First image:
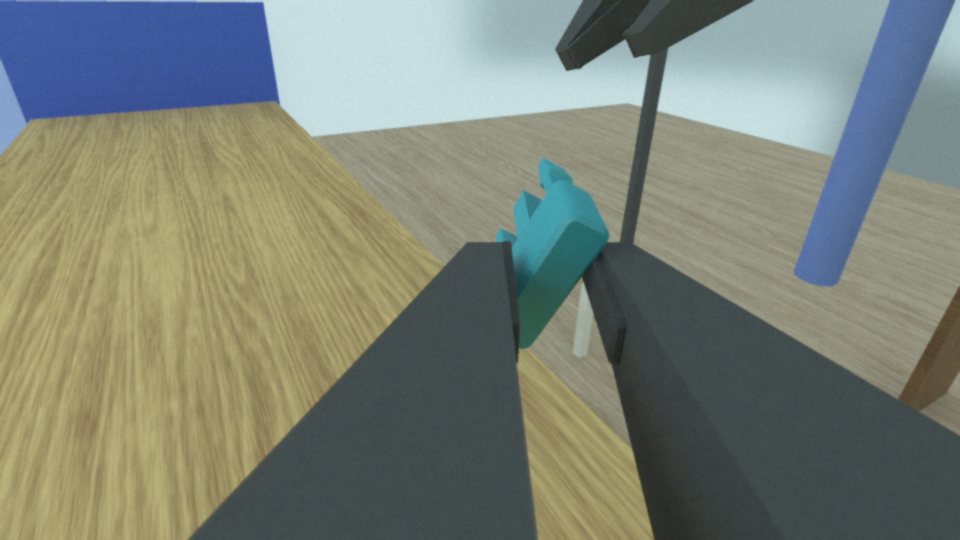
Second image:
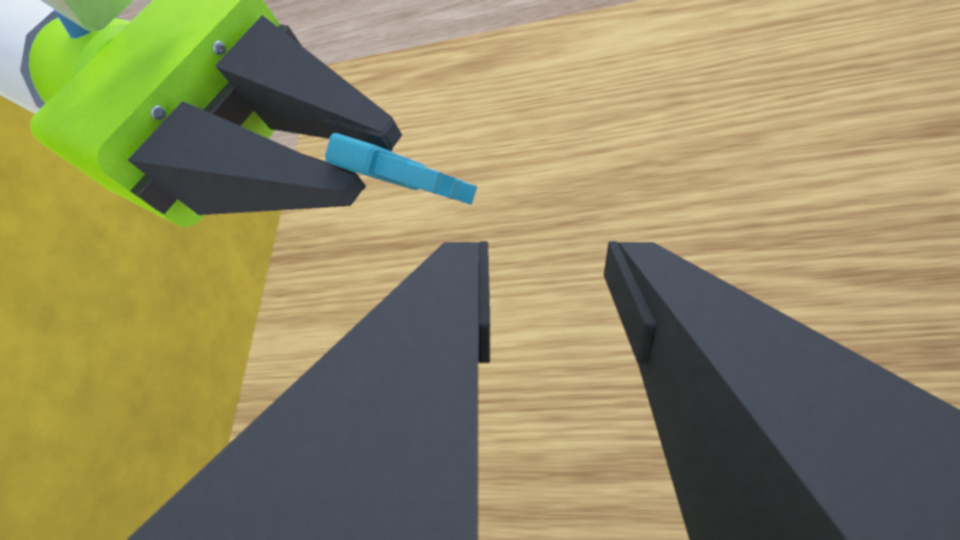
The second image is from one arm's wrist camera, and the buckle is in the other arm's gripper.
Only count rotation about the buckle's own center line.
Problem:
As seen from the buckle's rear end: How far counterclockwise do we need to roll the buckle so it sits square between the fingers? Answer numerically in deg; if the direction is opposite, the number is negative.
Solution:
28

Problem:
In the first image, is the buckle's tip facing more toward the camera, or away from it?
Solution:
Away

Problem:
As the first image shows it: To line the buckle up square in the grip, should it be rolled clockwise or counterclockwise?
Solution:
Counterclockwise

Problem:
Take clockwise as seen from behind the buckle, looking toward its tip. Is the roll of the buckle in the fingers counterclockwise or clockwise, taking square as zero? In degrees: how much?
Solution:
Clockwise, 28°
